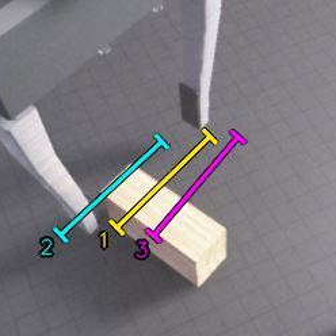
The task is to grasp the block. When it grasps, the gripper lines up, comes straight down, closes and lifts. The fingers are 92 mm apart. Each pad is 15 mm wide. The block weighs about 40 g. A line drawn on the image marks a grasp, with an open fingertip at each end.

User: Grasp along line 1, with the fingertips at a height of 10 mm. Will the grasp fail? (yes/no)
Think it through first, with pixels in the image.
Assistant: Open fingertips: [116, 227] and [209, 136]
Way in: clear.
The fingers overlap it by 24 mm from their tips.
Width at the pads: 31 mm
Once gripped, the pads press on it about 10° from head-on.
Weight: about 40 g
Center of mass: [165, 225], 26 mm horizontally from the middle of where it's gripped
The pads can hold that.
Answer: no
